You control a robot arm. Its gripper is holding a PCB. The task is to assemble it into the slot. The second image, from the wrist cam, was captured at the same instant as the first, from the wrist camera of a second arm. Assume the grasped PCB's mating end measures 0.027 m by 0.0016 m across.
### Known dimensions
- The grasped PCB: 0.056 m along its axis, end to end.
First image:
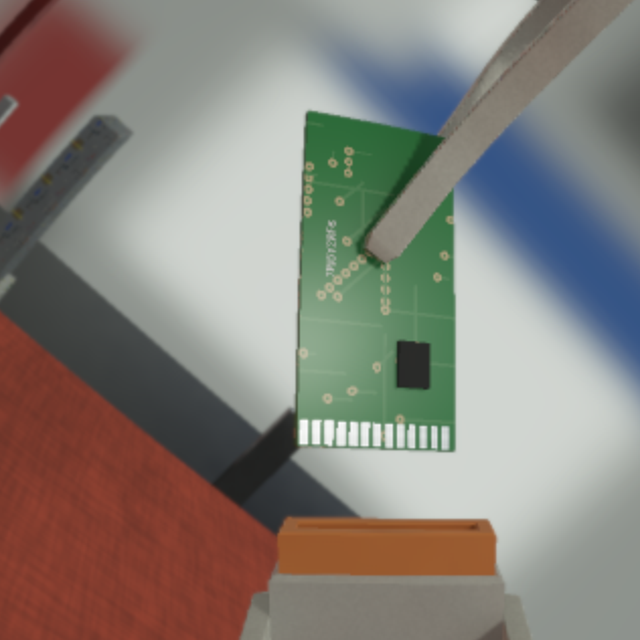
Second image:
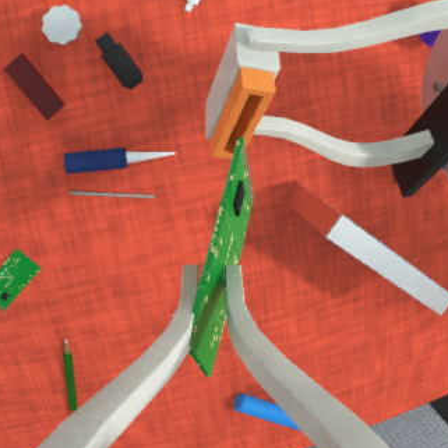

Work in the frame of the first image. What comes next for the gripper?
Tilt the PCB's rear end 14 deg toward the camera, pivoting on its leading end. Turn it 24 deg clockwise, as seen from its rear end. Shift the PCB 1.6 mm right and 1.6 mm away from the camera. Then push it straight in.

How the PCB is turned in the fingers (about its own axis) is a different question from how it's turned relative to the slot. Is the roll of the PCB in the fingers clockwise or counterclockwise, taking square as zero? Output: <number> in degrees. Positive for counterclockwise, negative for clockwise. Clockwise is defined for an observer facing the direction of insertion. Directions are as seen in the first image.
9
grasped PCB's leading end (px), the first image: (378, 449)
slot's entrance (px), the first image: (387, 525)
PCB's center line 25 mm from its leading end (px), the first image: (379, 295)
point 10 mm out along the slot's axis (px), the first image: (387, 465)
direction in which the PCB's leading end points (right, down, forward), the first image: [-0.01, 1.00, -0.05]
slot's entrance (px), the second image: (240, 127)
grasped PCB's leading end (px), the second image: (246, 168)
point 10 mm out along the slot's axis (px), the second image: (242, 155)
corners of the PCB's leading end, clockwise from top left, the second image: (237, 136), (243, 137), (254, 195), (249, 195)
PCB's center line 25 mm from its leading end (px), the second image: (227, 246)
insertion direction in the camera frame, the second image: [0.00, -0.84, 0.54]
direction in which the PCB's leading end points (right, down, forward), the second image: [0.23, -0.79, 0.57]
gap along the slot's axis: 12.9 mm
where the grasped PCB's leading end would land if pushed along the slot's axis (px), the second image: (244, 131)
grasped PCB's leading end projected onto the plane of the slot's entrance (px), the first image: (377, 528)
